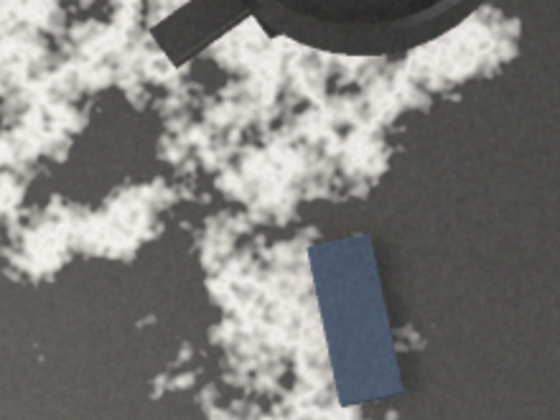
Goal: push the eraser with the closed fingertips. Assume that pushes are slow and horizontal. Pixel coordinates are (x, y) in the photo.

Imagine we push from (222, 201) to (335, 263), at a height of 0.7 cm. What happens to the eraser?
It slides, and turns clockwise by about 10° (seen from above).
